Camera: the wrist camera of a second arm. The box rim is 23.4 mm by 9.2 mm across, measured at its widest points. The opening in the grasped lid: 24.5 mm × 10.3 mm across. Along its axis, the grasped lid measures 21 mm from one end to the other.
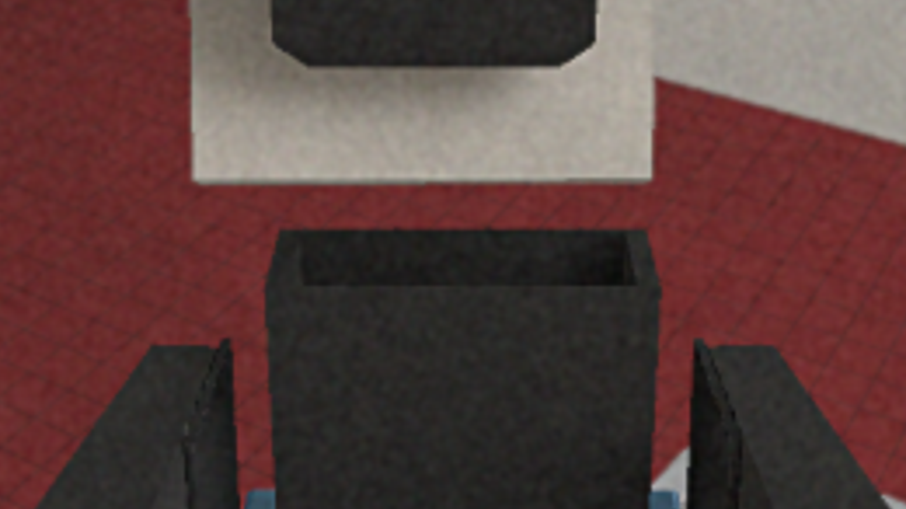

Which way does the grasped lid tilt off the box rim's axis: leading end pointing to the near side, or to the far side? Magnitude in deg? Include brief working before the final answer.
If it were straight, the grasped lid would be seen about 69° from end-on
It's seen about 83° from end-on
Its rear end leans 83 - 69 = 14° to the far side, so its leading end points to the near side
=> near side, 14 deg

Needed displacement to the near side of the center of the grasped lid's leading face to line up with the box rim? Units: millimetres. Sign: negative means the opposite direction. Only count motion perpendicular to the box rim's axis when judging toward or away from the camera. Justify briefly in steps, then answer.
Leading end at (424, 171), box rim at (462, 257)
Gap along the axis ≈ 4.1 mm
Pushed straight on, it lands at (425, 231)
Its miss has a component of 26.3 px to the far side
Scale that way ≈ 6.39 px/mm
Offset = 26.3 / 6.39 = 4.1 mm
=> 4.1

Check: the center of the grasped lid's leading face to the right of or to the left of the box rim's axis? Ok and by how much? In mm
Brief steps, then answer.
Leading end at (424, 171), box rim at (462, 257)
Gap along the axis ≈ 4.1 mm
Pushed straight on, it lands at (425, 231)
Its miss has a component of 37.5 px left
Scale that way ≈ 16.09 px/mm
Offset = 37.5 / 16.09 = 2.3 mm
=> left, 2.3 mm

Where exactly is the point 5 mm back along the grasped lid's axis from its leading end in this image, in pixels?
(424, 91)

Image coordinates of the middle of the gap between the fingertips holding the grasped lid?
(437, 9)

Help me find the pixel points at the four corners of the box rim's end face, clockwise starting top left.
(279, 228), (646, 228), (661, 288), (263, 288)

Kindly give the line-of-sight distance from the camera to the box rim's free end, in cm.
10.5 cm

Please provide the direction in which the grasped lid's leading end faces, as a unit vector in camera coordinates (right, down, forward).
[0.01, 1.00, 0.08]
